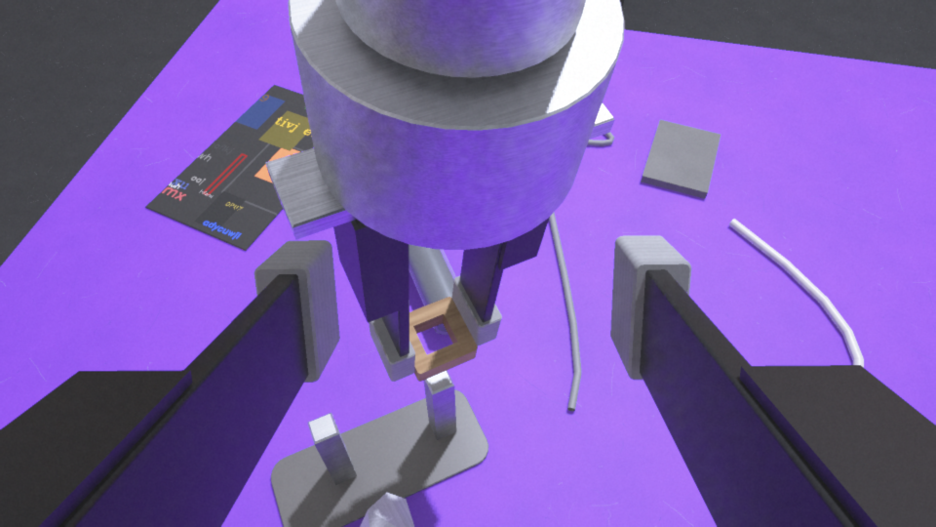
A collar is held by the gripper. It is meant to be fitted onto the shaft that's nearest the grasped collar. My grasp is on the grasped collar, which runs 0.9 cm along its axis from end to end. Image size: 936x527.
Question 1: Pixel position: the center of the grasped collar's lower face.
[434, 343]

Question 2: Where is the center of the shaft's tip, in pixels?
[438, 379]

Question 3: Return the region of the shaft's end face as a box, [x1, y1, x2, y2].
[424, 366, 452, 392]

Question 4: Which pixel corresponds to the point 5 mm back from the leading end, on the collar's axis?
[435, 338]

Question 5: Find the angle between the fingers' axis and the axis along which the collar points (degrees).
0

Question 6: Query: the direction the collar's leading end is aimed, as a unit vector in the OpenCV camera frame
[-0.08, 0.50, 0.86]

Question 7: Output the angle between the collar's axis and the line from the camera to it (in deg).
23

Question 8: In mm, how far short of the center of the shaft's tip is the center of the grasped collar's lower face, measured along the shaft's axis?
35 mm

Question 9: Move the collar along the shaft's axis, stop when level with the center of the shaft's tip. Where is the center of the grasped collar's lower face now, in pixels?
[438, 380]

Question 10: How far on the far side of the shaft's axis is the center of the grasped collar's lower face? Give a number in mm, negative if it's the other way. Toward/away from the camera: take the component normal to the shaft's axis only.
-1

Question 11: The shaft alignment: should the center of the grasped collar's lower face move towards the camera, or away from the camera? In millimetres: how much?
1 mm away

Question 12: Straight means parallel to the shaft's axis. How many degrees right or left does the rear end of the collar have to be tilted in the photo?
4° left.
